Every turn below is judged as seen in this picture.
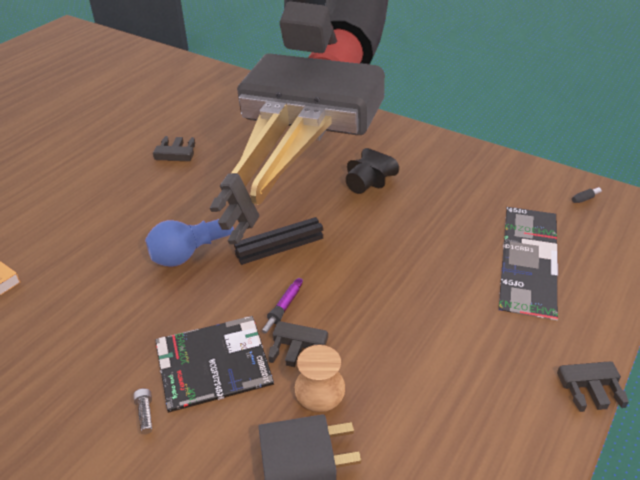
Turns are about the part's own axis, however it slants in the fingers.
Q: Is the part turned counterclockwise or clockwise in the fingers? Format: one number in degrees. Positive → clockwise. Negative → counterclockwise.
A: -17

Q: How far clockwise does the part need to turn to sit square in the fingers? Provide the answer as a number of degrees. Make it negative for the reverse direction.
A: 17
